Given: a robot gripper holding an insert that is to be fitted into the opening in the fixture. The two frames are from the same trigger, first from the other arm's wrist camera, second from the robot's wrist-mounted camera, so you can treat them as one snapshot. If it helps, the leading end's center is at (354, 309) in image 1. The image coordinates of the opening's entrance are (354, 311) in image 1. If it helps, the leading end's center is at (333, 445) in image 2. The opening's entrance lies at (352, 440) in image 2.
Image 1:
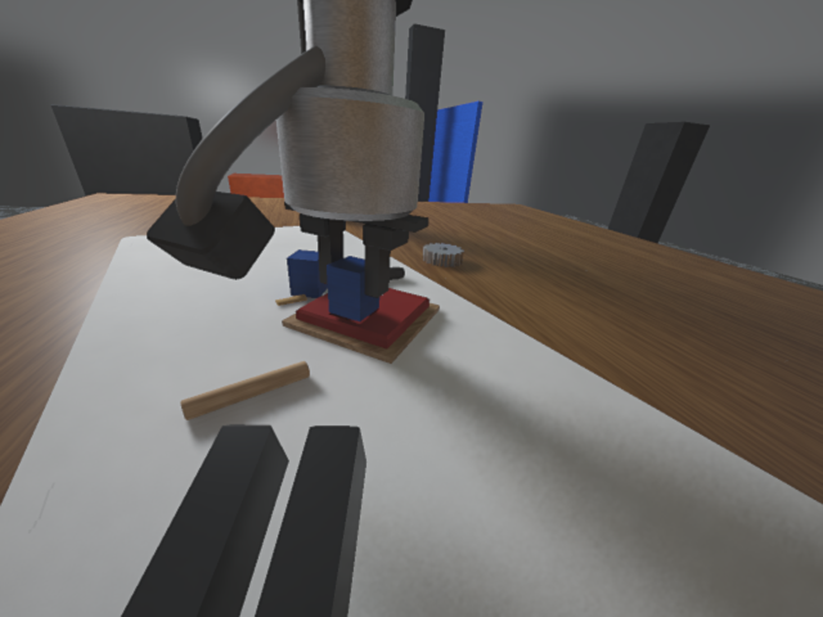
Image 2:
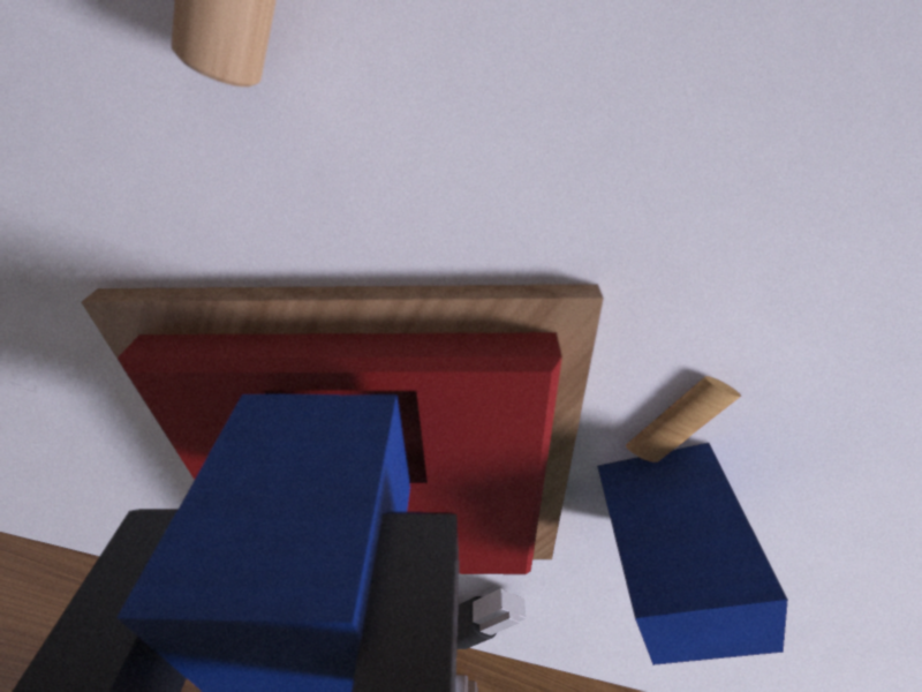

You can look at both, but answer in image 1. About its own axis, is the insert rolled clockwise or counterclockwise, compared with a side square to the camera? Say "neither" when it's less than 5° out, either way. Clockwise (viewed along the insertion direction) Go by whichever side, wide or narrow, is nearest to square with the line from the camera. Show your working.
Across its leading end, its midline runs from (340, 305) to (370, 314)
Square to the camera, that would run from (336, 309) to (372, 309)
So it's rolled about 34° clockwise
Final answer: Clockwise

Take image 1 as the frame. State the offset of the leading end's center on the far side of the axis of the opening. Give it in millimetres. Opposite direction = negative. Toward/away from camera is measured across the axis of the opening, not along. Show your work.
Image 1: leading end at (354, 309), opening at (354, 311)
Image 2: leading end at (333, 445), opening at (352, 440)
Let g be the gap along the axis, d the offset away from image 1's camera, and s the offset to the right in image 1
s ≈ 0.3 mm
In image 1 it looks 1.4 mm out along the axis: 0.89 g + 0.46 d = 1.4
In image 2 it looks -3.4 mm across the axis (right is positive): 0.8 d - 0.6 s = -3.4
Solving: g = 3.7 mm, d = -4.0 mm
Final answer: -4.0

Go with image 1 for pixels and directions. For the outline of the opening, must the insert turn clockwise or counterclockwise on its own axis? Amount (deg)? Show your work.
Across its leading end, its midline runs from (340, 305) to (370, 314)
Matched to the opening, that would run from (339, 305) to (370, 314)
So it's rolled about 0°
Final answer: 0°

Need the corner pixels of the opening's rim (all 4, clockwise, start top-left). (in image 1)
(327, 314), (349, 300), (379, 309), (360, 324)

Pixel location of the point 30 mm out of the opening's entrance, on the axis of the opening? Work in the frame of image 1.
(354, 275)

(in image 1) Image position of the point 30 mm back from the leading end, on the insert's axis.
(354, 273)

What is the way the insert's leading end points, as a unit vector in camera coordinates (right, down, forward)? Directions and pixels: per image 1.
[-0.07, 0.88, 0.46]

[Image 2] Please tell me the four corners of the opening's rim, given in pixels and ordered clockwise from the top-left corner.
(263, 390), (416, 390), (427, 483), (300, 482)

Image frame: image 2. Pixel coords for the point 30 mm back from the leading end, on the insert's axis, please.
(284, 607)

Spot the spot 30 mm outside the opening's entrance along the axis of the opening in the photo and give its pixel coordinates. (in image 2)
(313, 590)

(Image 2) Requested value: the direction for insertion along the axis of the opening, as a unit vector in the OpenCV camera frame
[0.03, -0.62, 0.78]

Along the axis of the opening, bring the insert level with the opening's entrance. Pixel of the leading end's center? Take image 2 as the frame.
(338, 430)

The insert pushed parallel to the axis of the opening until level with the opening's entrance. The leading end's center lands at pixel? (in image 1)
(354, 313)
